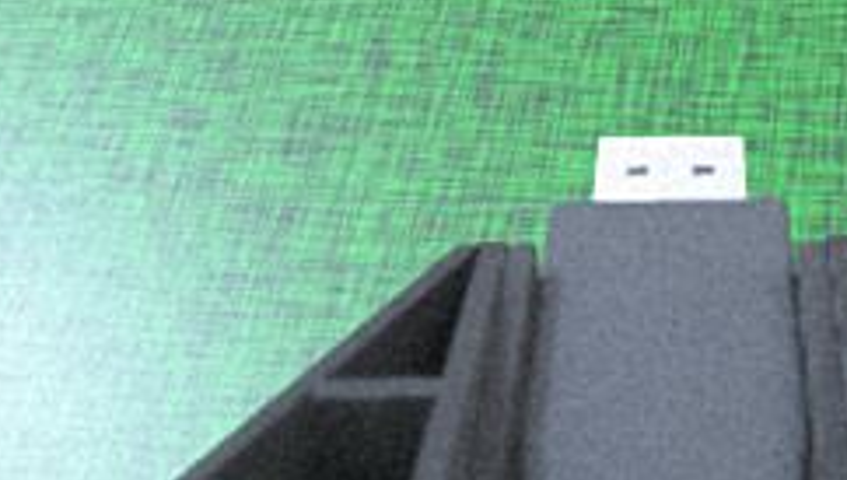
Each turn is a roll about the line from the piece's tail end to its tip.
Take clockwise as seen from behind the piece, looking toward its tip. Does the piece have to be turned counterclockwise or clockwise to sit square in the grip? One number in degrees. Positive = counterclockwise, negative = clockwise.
0.0
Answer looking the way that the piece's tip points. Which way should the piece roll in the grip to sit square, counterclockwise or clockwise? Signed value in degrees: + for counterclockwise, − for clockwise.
0.0
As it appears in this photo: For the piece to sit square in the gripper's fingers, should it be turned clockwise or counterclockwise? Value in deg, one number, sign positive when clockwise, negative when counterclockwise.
0.0
